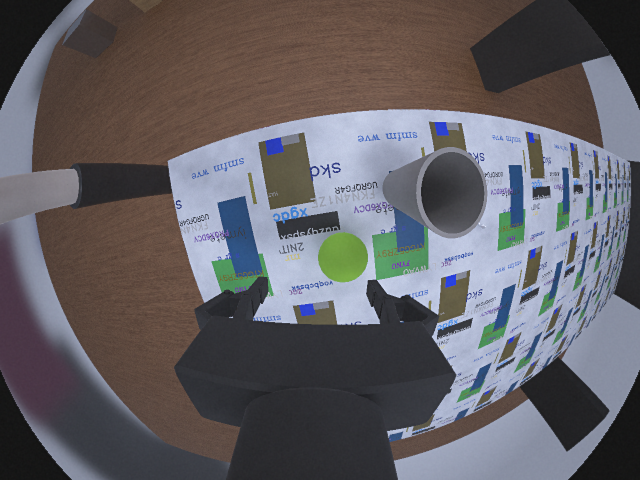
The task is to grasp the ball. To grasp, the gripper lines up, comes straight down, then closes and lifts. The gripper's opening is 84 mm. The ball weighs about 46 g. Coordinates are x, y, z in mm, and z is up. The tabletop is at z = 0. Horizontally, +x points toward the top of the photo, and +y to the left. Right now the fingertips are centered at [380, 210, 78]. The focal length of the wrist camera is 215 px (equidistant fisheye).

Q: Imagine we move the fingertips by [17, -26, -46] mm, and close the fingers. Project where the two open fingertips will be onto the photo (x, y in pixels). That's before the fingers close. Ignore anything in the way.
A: [302, 250] and [383, 251]

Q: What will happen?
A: It's held firmly, and lifts cleanly.
